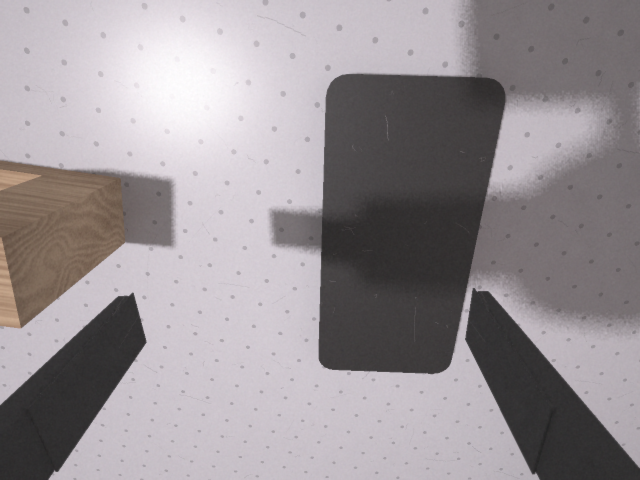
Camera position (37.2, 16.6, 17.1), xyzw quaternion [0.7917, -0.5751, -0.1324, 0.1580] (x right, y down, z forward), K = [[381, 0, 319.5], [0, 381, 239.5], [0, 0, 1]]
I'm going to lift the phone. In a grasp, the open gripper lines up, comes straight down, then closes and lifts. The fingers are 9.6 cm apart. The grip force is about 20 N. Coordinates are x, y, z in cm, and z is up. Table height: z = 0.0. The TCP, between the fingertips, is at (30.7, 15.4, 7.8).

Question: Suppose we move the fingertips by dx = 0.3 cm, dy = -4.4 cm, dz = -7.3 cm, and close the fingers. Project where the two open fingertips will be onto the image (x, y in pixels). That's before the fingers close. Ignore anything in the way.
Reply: (303, 248) and (507, 244)

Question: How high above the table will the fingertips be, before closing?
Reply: 0.6 cm

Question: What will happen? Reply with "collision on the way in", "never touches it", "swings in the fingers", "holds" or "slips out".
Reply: holds

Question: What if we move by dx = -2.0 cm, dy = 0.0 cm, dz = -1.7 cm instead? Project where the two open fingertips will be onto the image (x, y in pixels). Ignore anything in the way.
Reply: (156, 334) and (425, 331)

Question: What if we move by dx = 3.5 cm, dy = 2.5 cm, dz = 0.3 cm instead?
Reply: (53, 187) and (445, 177)

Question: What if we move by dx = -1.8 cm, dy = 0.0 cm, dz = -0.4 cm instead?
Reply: (139, 355) and (437, 352)

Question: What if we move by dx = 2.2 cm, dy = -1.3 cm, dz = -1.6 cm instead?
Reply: (214, 243) and (523, 237)
